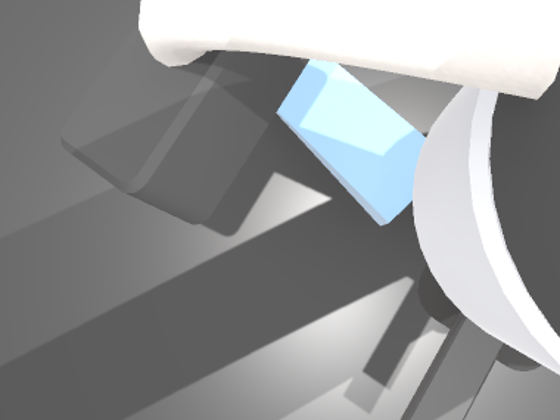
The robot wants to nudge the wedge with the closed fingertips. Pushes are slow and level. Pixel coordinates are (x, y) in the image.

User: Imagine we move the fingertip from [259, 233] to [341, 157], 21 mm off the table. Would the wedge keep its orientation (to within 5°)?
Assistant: Yes
